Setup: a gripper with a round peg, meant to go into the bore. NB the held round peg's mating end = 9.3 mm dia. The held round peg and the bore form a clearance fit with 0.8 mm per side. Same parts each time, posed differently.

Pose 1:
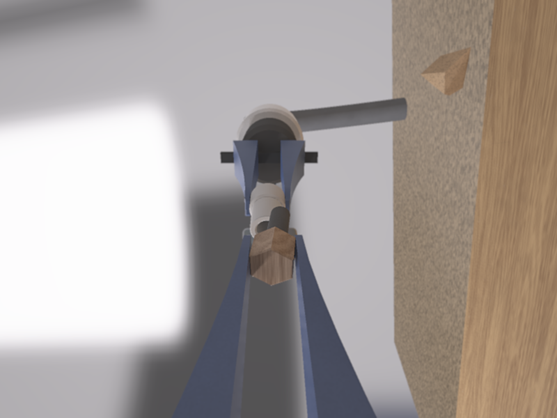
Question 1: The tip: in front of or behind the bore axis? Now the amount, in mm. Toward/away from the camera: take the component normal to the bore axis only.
in front, 12.8 mm
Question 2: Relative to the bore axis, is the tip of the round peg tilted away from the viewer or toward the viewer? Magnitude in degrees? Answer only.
0 degrees

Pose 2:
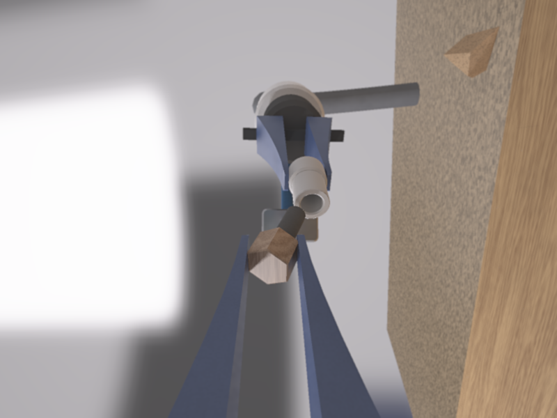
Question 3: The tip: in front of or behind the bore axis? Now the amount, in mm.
behind, 0.6 mm

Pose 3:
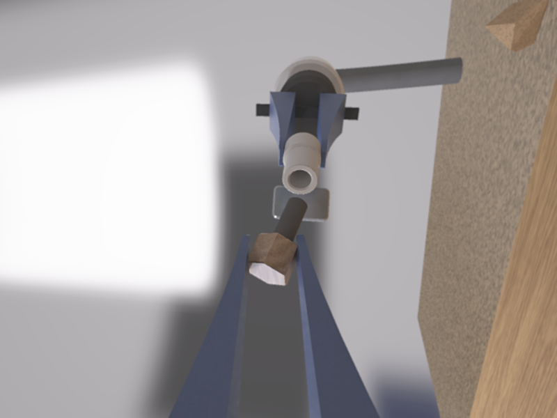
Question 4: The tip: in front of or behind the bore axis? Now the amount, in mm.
behind, 2.4 mm
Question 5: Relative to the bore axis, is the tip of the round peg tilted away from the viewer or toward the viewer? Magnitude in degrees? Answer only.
toward, 16 degrees

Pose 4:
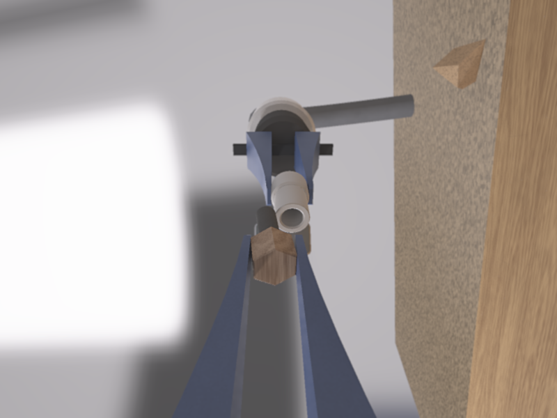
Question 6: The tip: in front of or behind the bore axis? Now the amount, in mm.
in front, 4.0 mm
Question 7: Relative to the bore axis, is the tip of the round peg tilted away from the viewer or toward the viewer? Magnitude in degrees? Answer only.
0 degrees

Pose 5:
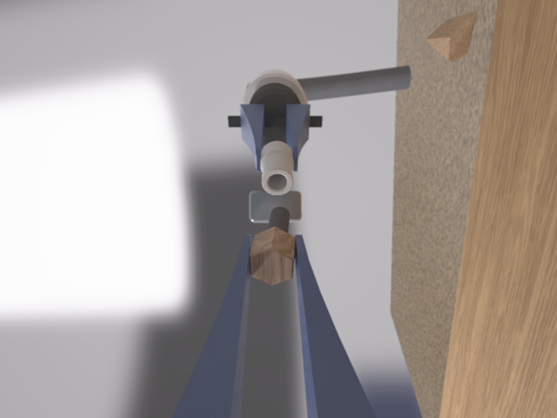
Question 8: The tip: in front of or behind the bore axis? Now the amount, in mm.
in front, 1.2 mm
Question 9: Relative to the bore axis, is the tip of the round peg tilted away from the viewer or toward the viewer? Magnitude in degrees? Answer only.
away, 6 degrees
